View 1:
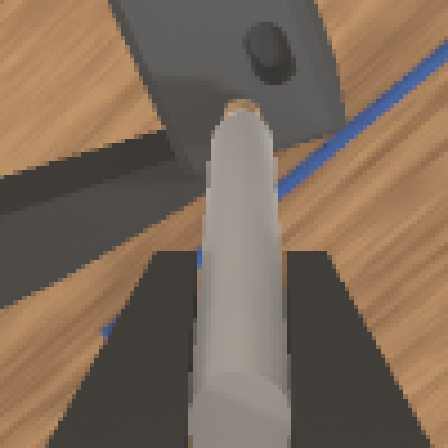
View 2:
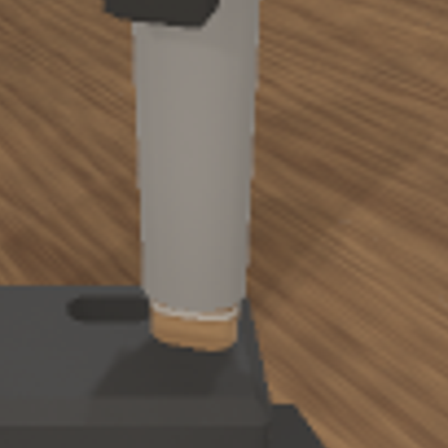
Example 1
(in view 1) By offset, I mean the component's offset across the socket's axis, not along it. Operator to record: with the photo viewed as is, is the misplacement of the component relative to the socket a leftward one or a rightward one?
Leftward

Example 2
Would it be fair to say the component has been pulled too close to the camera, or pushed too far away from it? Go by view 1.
pushed

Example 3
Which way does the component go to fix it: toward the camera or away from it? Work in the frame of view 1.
Toward the camera, 13 mm.

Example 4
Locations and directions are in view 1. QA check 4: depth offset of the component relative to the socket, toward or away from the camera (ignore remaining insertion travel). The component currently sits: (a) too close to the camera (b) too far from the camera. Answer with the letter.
b

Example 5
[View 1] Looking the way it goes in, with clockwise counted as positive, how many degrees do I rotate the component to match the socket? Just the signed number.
-19.6

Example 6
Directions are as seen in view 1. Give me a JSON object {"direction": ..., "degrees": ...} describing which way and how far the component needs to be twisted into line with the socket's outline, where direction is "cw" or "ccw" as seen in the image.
{"direction": "ccw", "degrees": 19.6}

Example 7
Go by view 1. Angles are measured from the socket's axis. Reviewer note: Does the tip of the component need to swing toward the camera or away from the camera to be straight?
The tip needs to swing 2.1° toward the camera.

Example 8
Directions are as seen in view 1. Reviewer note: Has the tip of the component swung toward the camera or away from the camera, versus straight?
The tip has swung 2.1° away from the camera.

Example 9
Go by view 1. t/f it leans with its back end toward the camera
true
